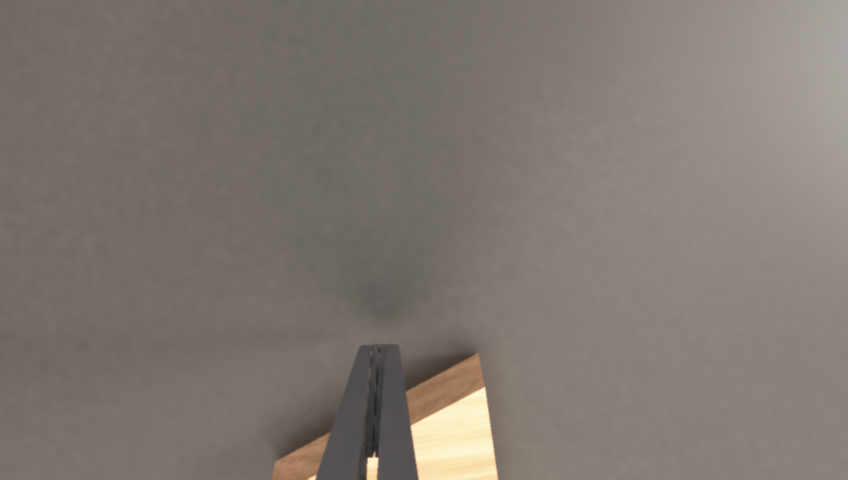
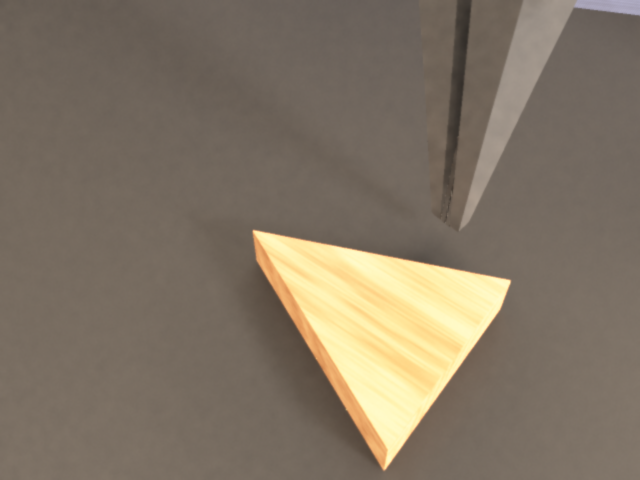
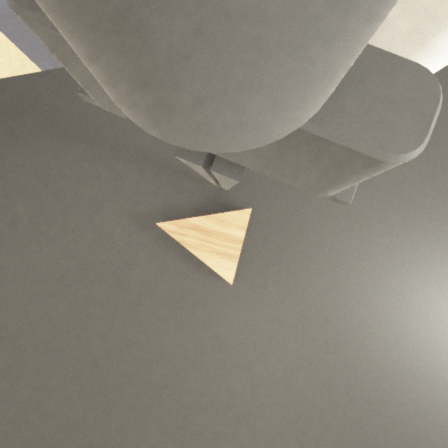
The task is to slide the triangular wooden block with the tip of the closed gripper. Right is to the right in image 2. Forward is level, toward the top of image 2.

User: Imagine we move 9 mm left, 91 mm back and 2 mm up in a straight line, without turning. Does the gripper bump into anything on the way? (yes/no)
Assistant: yes
